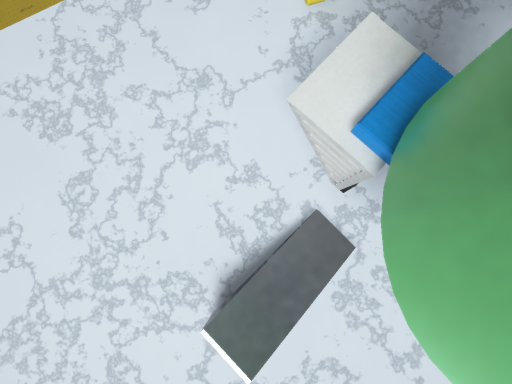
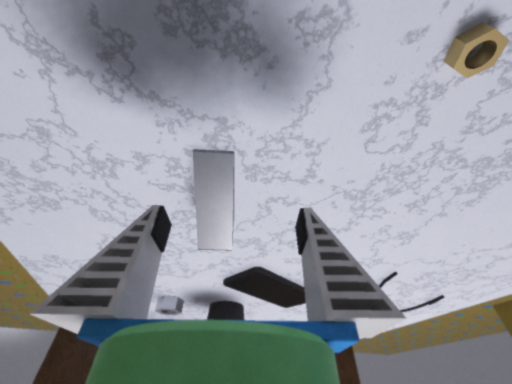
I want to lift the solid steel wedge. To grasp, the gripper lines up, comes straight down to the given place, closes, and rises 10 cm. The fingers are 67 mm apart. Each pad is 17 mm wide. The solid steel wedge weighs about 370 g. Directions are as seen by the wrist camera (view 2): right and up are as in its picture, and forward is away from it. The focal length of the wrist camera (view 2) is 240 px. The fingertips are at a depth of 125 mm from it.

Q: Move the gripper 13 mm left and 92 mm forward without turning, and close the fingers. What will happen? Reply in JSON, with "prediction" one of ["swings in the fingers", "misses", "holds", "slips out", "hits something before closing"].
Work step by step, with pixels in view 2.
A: Open fingertips: (191, 204) and (265, 206)
Their height above the table: 2 mm
Way in: clear.
The fingers overlap it by 31 mm from their tips.
Width at the pads: 29 mm
Once gripped, the pads press on it head-on.
Weight: about 370 g
Center of mass: (216, 208), 9 mm horizontally from the middle of where it's gripped
The pads can hold that.
Answer: {"prediction": "holds"}

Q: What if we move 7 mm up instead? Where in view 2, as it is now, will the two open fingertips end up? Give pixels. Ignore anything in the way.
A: (168, 200) and (297, 203)

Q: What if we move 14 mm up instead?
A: (168, 188) and (297, 190)
